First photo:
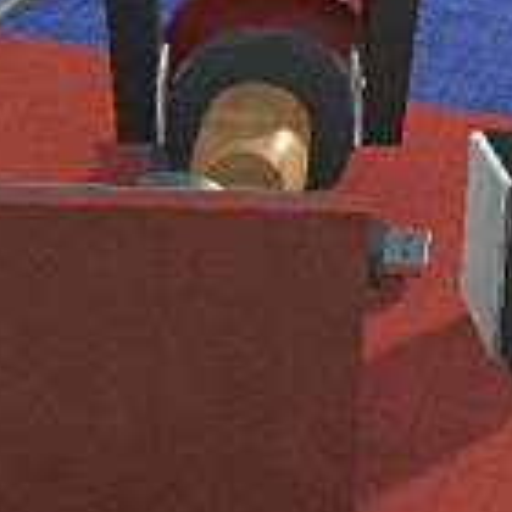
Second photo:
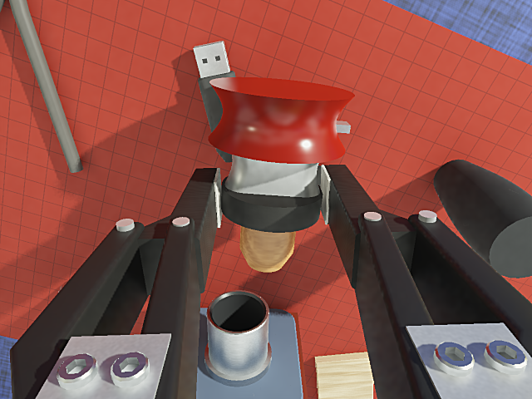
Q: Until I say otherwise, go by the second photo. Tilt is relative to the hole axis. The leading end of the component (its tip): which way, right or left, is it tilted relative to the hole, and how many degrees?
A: Left, 3°

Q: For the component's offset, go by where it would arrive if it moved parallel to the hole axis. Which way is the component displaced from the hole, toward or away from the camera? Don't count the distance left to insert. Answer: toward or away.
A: away

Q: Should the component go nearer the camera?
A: Yes

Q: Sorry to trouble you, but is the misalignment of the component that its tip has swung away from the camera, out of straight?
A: No

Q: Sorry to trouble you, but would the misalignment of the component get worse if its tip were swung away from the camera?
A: No

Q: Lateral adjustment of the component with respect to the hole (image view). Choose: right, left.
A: Left

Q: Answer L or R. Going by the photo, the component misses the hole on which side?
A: R

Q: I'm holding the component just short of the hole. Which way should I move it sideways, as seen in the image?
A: Left.
